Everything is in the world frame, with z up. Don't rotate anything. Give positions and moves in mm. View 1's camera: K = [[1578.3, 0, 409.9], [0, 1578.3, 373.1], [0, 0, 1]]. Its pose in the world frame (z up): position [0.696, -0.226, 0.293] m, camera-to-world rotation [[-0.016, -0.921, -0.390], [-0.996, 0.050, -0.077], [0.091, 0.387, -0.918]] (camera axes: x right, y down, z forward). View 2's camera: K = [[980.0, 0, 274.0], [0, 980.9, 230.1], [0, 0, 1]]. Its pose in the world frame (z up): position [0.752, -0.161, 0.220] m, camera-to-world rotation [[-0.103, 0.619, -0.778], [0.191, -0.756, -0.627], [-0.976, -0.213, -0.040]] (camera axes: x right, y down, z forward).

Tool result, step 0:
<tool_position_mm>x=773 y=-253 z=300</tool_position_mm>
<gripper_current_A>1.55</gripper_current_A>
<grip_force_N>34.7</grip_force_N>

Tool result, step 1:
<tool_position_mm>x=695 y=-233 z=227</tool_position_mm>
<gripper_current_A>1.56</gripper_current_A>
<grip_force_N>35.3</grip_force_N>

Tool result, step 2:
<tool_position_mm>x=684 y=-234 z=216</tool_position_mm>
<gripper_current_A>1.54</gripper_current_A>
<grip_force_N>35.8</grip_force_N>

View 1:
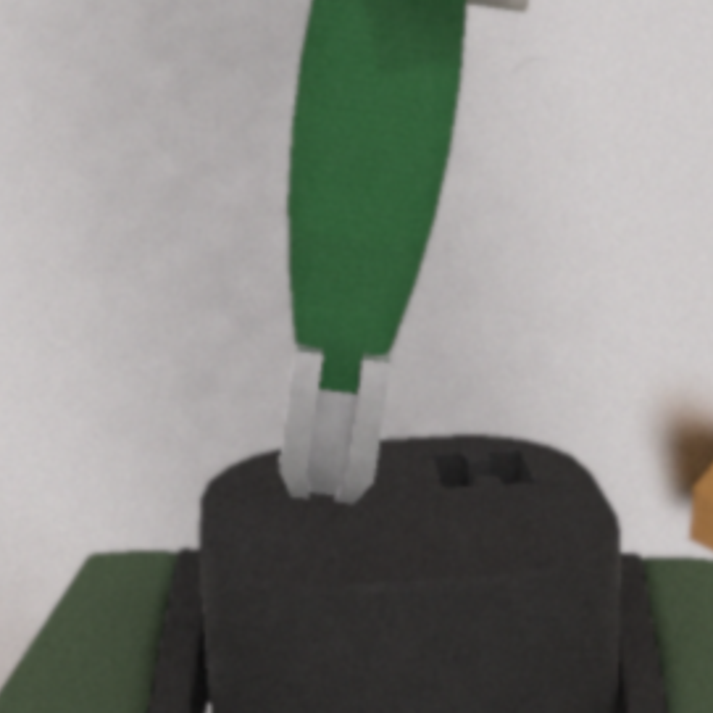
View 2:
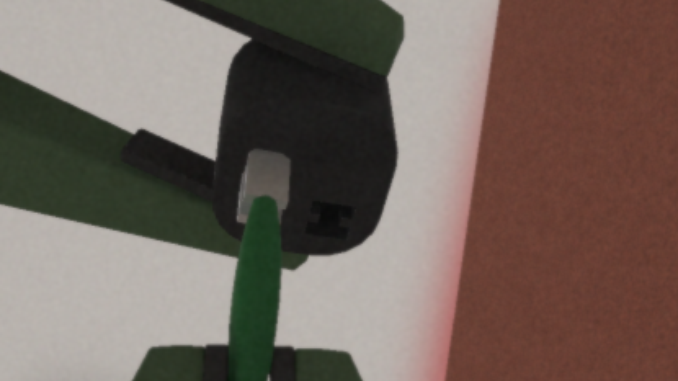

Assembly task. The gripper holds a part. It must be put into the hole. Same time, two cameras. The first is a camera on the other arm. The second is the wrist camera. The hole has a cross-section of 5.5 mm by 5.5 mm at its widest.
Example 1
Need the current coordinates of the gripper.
x=684 y=-234 z=216
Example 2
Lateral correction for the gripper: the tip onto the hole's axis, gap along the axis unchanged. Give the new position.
x=683 y=-244 z=206
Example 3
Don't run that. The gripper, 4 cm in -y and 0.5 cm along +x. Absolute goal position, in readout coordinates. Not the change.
x=689 y=-274 z=216
